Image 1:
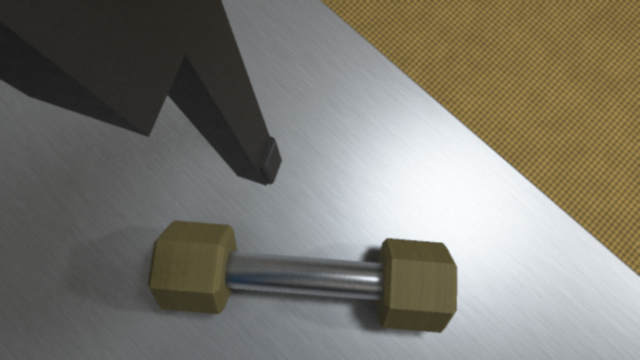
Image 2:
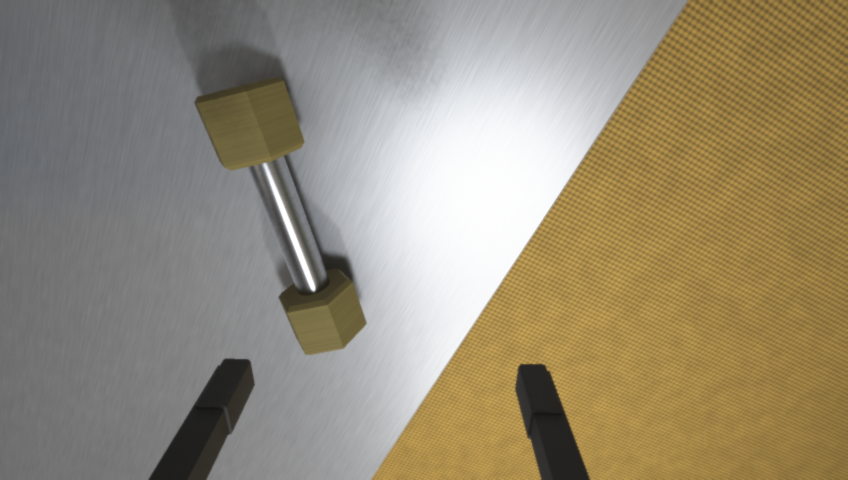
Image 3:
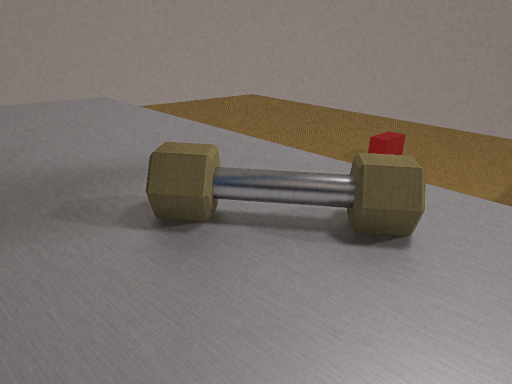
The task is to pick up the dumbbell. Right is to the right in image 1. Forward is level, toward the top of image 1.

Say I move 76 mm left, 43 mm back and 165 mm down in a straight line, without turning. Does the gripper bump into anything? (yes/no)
yes
